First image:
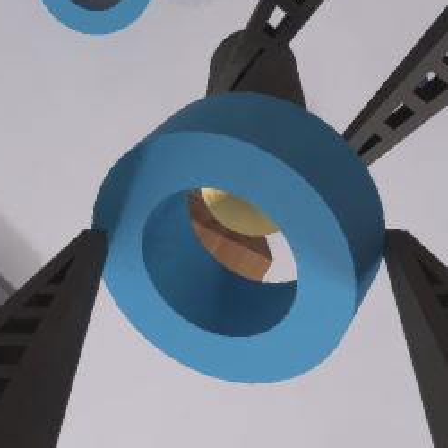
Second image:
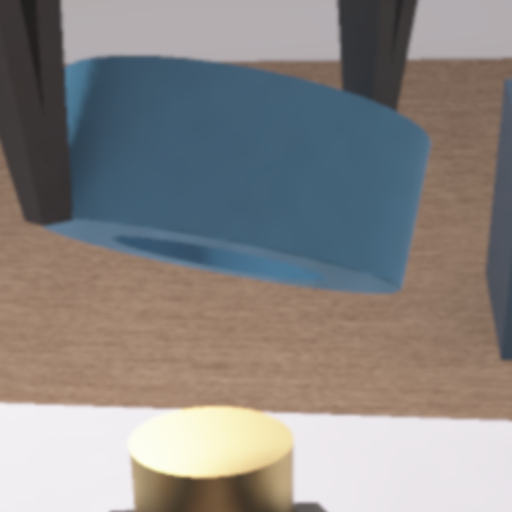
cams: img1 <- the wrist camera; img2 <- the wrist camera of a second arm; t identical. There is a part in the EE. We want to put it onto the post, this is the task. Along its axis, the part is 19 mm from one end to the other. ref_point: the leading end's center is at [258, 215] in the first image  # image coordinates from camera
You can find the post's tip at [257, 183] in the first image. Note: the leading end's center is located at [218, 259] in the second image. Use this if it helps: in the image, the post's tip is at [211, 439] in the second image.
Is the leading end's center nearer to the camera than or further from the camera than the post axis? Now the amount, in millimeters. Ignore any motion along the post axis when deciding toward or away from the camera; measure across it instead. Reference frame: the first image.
Nearer, 3.2 mm

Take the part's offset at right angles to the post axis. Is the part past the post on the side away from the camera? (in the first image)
No

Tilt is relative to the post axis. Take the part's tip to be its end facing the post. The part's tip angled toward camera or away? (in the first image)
toward

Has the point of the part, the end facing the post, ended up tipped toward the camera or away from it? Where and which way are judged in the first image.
Toward the camera

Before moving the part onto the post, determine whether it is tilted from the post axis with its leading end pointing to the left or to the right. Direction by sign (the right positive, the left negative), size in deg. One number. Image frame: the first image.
23

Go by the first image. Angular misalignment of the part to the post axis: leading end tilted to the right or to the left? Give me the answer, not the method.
Right

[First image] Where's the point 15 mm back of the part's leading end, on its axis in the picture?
[227, 253]

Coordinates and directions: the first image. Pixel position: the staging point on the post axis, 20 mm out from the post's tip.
[258, 216]

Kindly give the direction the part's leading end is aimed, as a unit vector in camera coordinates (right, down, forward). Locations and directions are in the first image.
[0.38, -0.44, 0.82]

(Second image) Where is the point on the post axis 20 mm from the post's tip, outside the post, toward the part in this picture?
[205, 309]

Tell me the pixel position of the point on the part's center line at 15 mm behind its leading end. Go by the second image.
[239, 147]

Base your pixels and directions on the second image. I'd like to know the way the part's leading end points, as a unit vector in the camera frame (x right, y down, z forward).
[-0.18, 0.98, 0.09]

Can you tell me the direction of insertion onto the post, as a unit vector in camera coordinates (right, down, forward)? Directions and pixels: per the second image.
[0.04, 0.90, 0.43]

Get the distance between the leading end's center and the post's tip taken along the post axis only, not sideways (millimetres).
27.8 mm

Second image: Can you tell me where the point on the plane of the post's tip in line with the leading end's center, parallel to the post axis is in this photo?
[225, 445]

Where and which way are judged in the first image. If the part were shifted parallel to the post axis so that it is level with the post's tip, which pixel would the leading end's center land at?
[256, 169]

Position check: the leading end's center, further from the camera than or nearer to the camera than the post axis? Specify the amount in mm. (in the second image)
Nearer, 2.5 mm
